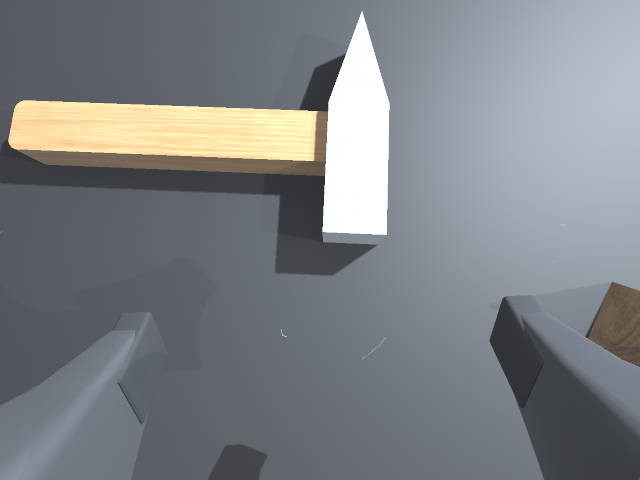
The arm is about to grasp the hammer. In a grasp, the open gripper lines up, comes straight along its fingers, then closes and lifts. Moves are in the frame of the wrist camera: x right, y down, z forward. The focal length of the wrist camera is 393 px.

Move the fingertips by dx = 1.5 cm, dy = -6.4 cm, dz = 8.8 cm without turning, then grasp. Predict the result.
It's held firmly, and lifts cleanly.

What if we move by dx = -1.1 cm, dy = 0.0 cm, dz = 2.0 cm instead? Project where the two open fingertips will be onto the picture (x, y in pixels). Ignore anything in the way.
(151, 318) and (431, 306)

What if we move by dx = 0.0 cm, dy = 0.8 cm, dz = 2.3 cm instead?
(189, 343) and (463, 331)
